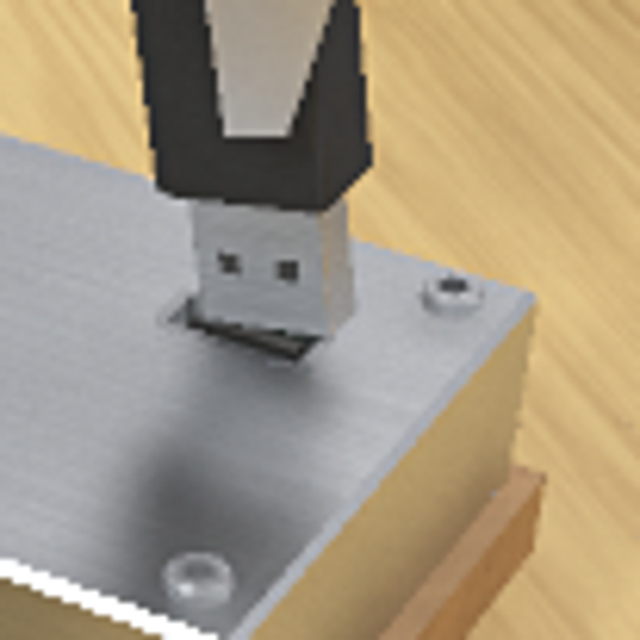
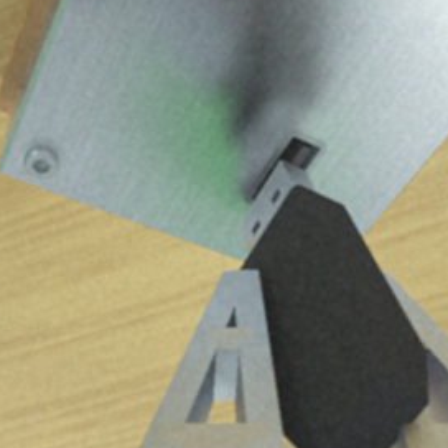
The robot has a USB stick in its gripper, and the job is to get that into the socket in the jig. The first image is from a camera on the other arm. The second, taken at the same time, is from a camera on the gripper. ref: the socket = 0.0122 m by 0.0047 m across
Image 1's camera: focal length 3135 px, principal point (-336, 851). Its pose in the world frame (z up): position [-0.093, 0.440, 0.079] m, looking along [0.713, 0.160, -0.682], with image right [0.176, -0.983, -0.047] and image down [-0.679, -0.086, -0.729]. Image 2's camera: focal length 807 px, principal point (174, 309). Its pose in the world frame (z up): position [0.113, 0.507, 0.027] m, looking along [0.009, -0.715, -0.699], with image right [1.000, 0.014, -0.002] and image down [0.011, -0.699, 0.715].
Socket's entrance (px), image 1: (244, 328)
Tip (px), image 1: (279, 317)
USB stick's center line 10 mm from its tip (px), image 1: (266, 206)
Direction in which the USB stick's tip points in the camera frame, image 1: [0.21, 0.79, 0.57]
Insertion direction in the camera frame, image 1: [0.05, 0.73, 0.68]
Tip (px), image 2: (271, 199)
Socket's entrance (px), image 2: (284, 174)
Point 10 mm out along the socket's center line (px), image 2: (291, 218)
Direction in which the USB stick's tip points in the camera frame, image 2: [-0.09, -0.57, 0.82]
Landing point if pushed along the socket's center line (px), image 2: (270, 189)
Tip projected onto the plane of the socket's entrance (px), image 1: (277, 342)

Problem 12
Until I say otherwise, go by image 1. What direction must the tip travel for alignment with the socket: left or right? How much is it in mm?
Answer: 2.8 mm left

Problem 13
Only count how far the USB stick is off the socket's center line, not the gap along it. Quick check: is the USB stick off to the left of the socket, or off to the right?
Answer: It's off to the right.

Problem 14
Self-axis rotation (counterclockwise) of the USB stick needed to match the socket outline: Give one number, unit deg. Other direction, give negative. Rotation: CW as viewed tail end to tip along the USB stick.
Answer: 2

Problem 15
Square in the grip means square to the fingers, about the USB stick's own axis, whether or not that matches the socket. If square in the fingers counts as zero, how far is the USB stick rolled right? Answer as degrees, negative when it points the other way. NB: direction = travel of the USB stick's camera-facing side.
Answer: -27

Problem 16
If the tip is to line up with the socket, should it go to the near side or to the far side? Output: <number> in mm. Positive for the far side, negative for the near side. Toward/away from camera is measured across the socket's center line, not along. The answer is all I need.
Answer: 1.8

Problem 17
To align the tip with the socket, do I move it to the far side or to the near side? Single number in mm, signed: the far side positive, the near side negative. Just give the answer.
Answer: 1.8

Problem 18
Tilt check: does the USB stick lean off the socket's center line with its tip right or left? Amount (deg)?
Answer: 11 deg right

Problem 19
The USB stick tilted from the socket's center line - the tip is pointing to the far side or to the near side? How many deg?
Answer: 5 deg to the near side

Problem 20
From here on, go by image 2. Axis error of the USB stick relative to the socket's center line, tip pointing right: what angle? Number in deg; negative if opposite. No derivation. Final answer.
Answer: -7

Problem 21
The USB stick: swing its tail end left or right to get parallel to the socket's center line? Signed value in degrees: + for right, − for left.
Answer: -7
